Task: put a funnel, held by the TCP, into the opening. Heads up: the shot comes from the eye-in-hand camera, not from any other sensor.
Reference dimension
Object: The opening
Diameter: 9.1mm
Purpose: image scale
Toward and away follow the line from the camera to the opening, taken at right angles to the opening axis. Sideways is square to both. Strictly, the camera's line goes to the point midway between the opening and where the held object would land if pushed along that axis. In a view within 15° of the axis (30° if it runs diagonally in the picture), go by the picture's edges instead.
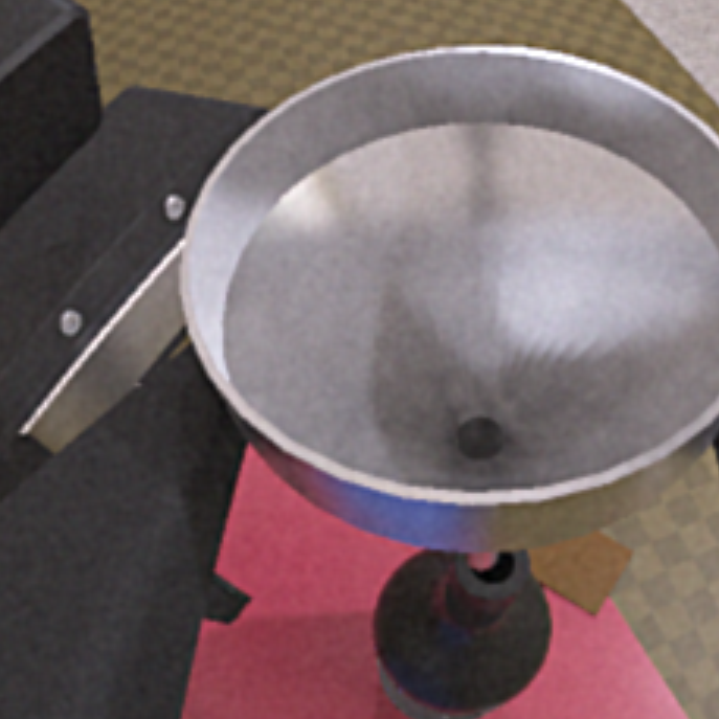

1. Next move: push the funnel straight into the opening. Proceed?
No. Tilt the funnel's rear end 6° right, pivoting on its tip. Shift the funnel 2.9 mm right and 2.8 mm farther from the camera. Then slide it straight in.

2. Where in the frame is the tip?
(480, 553)

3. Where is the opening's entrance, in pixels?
(492, 562)

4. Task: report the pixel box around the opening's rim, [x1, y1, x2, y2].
[470, 541, 515, 584]

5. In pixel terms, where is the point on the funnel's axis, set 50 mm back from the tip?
(480, 427)

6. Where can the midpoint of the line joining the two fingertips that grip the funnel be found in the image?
(480, 326)

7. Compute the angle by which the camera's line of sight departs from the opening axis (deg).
17°

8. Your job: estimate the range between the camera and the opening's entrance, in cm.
15.0 cm

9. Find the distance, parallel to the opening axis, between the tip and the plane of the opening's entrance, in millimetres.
12.1 mm

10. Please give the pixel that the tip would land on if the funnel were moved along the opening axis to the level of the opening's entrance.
(473, 569)
